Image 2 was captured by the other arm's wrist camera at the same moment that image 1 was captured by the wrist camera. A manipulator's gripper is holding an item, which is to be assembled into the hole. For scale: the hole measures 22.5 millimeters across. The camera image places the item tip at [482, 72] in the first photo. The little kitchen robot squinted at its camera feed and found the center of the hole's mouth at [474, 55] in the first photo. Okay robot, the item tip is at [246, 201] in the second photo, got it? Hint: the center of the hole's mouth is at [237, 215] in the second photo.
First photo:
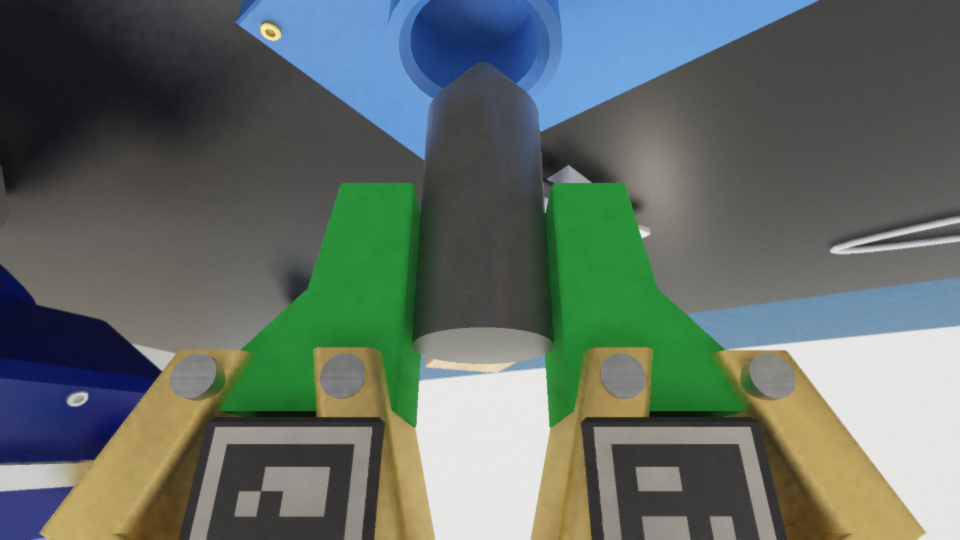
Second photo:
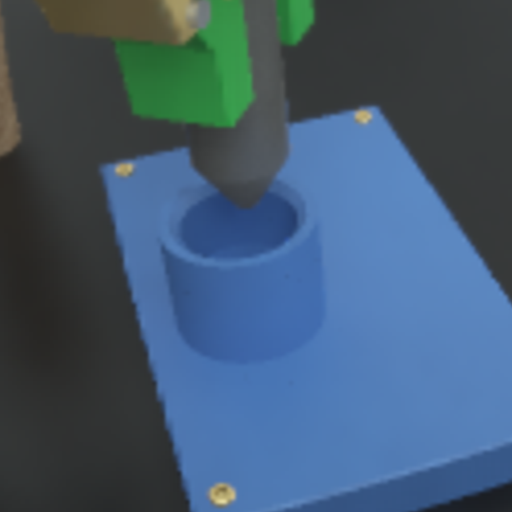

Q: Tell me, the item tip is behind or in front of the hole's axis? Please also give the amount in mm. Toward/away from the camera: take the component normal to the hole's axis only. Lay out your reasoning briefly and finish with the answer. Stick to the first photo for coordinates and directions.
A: The first photo: leading end at [482, 72], hole at [474, 55]
The second photo: leading end at [246, 201], hole at [237, 215]
Let g be the gap along the axis, d the offset away from the first photo's camera, and s the offset to the right in the first photo
s ≈ 1.5 mm
In the first photo it looks 2.8 mm out along the axis: 0.65 g + 0.76 d - 0.01 s = 2.8
In the second photo it looks 2.3 mm out along the axis: 0.8 g - 0.29 d + 0.52 s = 2.3
Solving: g = 2.5 mm, d = 1.6 mm
Final answer: Behind, 1.6 mm
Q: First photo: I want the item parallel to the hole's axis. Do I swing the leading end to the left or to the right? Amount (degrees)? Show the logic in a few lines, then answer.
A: Leading end at [482, 72]
30 mm back along its center line: [482, 220]
If it were straight, that would be at [482, 220]
The difference has a component of 0.0 px to the right
At about 6.75 px/mm, that's 0.0 / 6.75 = 0.0 mm
Its rear end leans asin(0.0 / 30) = 0° that way
Final answer: 0°
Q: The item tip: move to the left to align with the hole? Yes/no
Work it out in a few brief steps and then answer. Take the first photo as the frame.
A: Leading end at [482, 72], hole at [474, 55]
Gap along the axis ≈ 2.5 mm
Pushed straight in, it lands at [482, 62]
Its miss has a component of 8.5 px to the right
Scale that way ≈ 5.67 px/mm
Offset = 8.5 / 5.67 = 1.5 mm
Final answer: Yes
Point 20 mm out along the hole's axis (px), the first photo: [473, 146]
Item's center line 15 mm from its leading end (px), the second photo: [237, 134]
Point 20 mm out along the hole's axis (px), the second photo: [224, 126]
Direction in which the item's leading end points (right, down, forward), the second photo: [0.06, 0.82, 0.57]
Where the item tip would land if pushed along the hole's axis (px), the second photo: [247, 212]
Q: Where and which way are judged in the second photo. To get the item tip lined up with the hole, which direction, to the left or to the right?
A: Left
